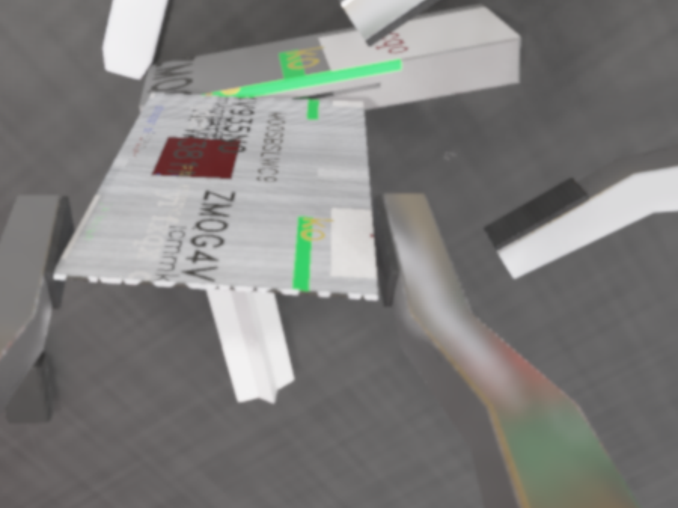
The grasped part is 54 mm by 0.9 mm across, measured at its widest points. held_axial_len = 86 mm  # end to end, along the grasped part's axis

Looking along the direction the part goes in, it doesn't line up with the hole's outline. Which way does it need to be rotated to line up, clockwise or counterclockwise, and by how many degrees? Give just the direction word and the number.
counterclockwise 10.4
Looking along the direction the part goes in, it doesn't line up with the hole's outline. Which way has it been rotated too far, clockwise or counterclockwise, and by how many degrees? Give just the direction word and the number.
clockwise 10.4
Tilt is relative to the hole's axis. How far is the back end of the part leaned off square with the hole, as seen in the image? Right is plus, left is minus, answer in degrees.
-7.3°
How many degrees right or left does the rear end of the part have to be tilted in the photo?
7.3° right.
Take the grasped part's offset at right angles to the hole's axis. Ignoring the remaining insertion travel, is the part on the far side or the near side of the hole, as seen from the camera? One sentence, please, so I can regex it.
It is on the near side.
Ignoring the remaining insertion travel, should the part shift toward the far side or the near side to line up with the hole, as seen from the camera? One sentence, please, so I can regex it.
It should shift toward the far side.
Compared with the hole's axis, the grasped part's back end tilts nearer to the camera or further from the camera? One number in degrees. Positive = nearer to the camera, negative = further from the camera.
-0.1
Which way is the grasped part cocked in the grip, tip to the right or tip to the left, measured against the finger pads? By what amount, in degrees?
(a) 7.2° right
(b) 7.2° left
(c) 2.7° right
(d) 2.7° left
a
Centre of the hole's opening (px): [276, 103]
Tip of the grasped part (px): [256, 99]
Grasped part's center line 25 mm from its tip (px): [246, 138]
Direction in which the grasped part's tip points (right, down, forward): [0.11, -0.54, 0.83]
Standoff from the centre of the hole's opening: 4.6 mm
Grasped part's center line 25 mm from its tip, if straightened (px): [260, 136]
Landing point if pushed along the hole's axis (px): [255, 92]
